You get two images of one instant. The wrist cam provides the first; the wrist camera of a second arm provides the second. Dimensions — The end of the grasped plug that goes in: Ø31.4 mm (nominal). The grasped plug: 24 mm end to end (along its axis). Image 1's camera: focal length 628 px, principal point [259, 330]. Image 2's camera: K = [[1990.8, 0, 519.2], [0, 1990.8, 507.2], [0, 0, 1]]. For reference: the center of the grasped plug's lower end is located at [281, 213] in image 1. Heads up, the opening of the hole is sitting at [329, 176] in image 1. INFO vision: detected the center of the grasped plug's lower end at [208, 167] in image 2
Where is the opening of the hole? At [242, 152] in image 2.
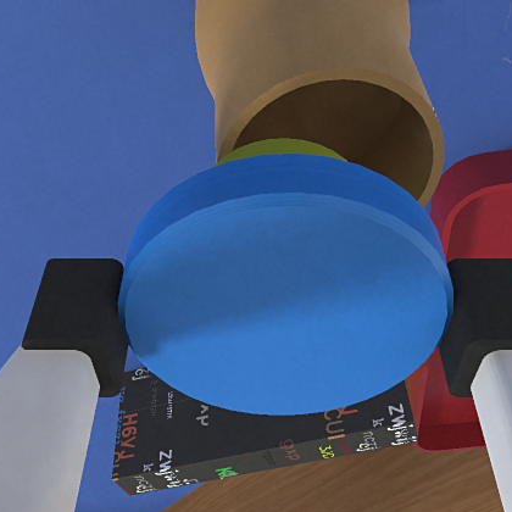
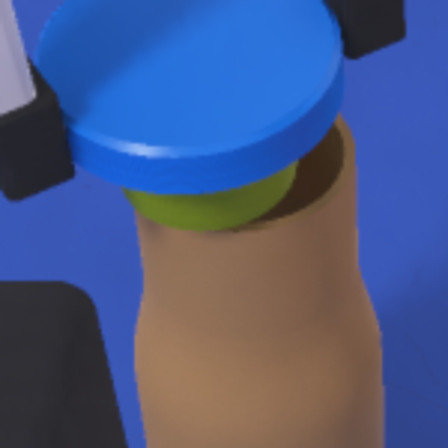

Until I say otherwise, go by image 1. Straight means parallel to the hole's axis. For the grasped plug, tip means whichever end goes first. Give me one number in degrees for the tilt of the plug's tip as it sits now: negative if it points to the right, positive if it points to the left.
-3°

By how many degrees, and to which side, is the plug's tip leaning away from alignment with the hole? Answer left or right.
3 degrees, right

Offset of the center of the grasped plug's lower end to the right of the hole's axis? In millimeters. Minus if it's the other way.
-8.4

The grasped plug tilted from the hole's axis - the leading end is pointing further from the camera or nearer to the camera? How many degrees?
1 deg further

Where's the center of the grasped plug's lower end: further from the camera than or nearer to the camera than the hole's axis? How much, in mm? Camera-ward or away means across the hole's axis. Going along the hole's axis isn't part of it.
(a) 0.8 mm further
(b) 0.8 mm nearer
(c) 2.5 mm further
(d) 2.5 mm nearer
c
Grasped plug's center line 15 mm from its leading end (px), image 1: [283, 282]
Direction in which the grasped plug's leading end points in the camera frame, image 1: [0.00, -0.77, 0.64]
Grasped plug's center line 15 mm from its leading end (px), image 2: [195, 92]
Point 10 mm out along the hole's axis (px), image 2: [238, 103]
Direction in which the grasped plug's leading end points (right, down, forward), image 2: [0.00, 0.59, 0.80]
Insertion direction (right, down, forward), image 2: [-0.05, 0.62, 0.79]
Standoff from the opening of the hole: 3.7 mm
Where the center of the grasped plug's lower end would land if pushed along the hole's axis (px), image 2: [209, 185]
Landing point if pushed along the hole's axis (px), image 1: [279, 198]

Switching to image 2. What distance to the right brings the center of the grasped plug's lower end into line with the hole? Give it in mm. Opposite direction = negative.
5.4
